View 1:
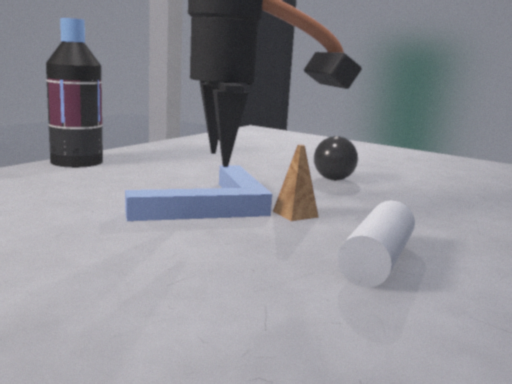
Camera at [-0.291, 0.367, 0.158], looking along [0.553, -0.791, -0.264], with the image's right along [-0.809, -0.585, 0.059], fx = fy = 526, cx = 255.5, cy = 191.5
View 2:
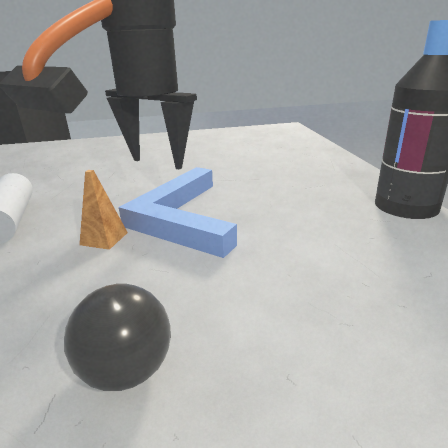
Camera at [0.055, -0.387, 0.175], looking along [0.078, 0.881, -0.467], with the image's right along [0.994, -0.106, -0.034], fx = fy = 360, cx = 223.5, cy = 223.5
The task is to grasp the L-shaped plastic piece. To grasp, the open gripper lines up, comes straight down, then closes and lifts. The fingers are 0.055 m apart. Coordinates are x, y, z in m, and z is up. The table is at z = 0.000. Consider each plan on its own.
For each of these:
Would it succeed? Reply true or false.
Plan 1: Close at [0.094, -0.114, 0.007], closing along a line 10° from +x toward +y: false
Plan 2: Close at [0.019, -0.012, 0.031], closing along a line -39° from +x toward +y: false
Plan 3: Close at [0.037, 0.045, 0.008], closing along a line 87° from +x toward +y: false
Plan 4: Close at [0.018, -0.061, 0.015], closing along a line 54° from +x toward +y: true
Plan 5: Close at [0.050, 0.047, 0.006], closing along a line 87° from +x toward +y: false
